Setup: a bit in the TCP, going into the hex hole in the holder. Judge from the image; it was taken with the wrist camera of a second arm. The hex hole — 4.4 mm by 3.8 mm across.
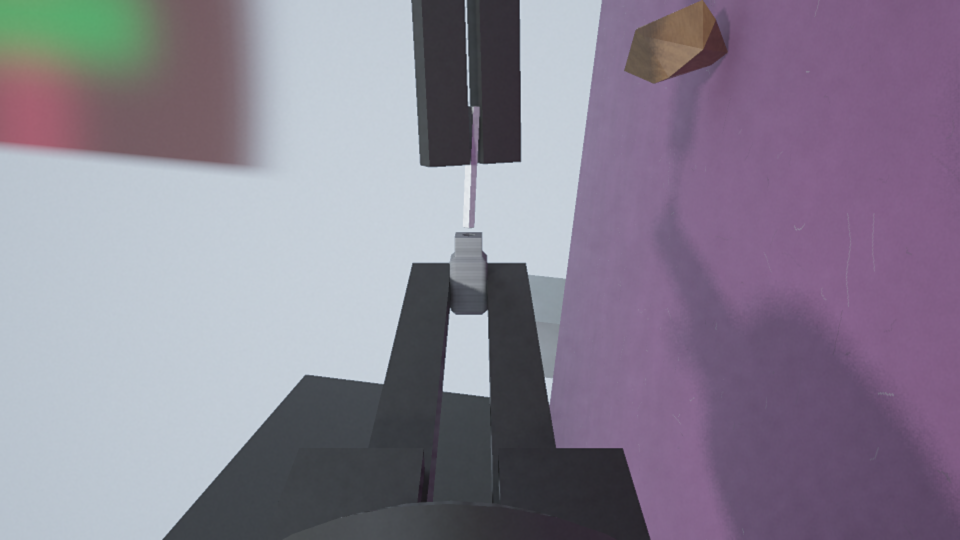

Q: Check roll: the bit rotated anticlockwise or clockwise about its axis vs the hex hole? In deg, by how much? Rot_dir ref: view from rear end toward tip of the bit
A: Unclear from this view: probably between 30 degrees clockwise and 6 degrees anticlockwise. I'd look again from closer, or from another side.
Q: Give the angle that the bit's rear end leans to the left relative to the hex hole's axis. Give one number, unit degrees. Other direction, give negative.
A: -3
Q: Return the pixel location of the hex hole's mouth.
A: (468, 234)
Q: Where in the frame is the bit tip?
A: (468, 227)
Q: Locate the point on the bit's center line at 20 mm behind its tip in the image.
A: (471, 160)
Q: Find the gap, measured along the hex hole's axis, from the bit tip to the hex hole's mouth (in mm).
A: 2.1
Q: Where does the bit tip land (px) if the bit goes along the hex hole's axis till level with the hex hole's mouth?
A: (468, 234)
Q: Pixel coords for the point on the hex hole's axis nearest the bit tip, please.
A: (468, 227)
